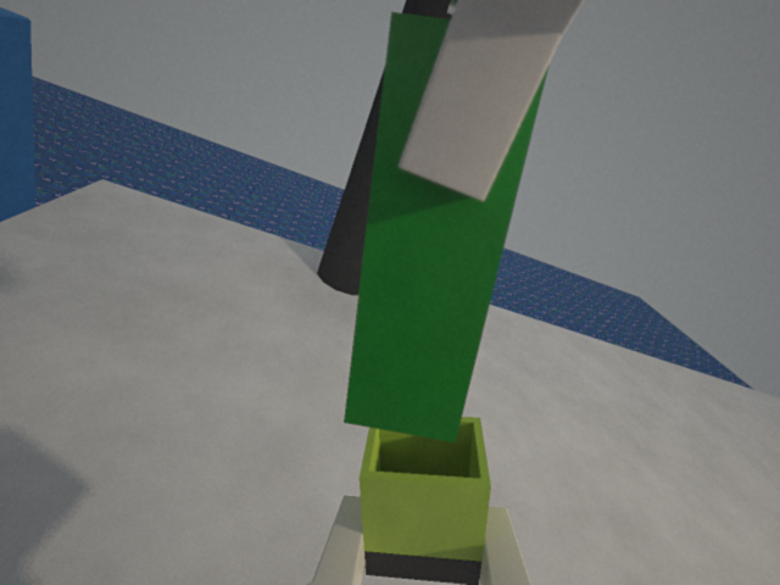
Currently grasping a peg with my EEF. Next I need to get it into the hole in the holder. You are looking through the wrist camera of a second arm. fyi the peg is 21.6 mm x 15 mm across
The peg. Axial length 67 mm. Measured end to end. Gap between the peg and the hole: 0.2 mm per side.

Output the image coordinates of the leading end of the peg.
[401, 408]
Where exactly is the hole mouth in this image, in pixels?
[424, 444]
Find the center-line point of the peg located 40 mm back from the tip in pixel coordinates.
[435, 217]
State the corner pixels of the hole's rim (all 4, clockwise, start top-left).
[378, 417], [473, 422], [481, 478], [368, 470]
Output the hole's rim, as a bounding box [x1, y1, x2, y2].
[368, 417, 481, 478]
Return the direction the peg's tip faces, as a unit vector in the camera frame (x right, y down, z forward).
[-0.14, 0.92, 0.36]
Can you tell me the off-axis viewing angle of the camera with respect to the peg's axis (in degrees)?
53 deg
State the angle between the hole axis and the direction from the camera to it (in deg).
45 deg
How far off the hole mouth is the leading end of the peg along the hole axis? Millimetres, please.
9.2 mm
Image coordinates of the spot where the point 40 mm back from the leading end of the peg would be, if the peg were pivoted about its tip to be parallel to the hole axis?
[400, 218]
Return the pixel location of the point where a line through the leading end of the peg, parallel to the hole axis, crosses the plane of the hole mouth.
[402, 441]
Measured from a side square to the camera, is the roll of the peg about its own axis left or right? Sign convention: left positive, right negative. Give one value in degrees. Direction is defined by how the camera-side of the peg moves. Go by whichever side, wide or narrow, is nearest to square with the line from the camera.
-3
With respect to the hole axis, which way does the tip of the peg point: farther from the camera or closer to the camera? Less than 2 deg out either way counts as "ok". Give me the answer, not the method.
Closer
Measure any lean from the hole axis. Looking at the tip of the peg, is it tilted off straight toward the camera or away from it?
Toward
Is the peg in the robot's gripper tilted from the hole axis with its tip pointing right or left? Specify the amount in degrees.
Left, 9 deg
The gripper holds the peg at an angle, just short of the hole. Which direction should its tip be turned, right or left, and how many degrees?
Right, 9 degrees
